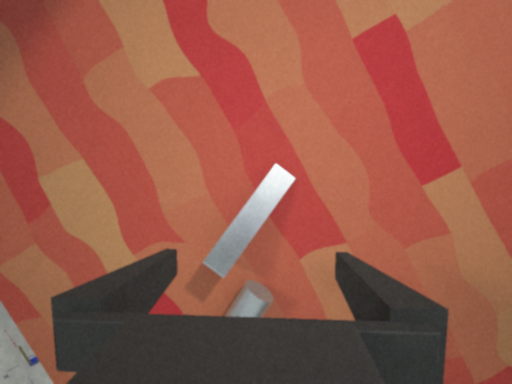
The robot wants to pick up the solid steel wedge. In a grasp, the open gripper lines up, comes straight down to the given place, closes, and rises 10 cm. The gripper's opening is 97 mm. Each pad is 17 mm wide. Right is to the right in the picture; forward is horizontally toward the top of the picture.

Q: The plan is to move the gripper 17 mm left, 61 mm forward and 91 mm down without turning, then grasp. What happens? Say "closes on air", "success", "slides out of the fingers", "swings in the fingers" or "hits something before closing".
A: closes on air

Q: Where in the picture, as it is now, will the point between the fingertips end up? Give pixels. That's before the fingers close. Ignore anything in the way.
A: [242, 163]

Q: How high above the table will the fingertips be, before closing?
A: 8 mm
